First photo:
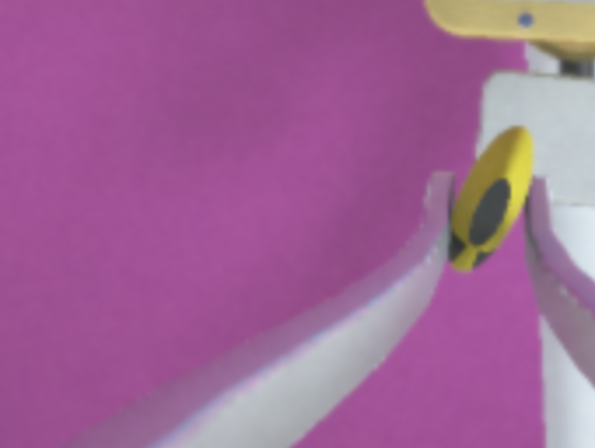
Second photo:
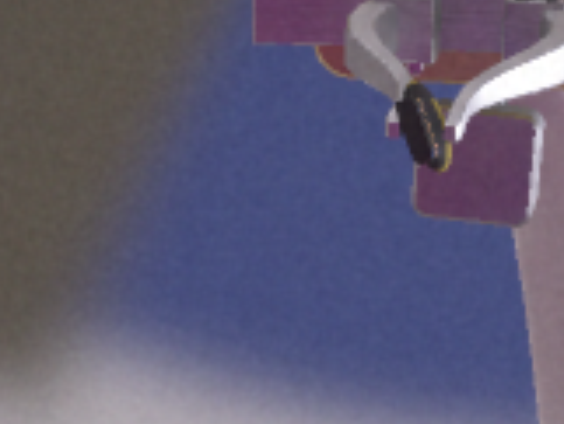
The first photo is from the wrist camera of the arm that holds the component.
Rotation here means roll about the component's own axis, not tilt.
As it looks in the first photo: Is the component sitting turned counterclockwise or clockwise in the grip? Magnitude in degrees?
clockwise, 22.1°
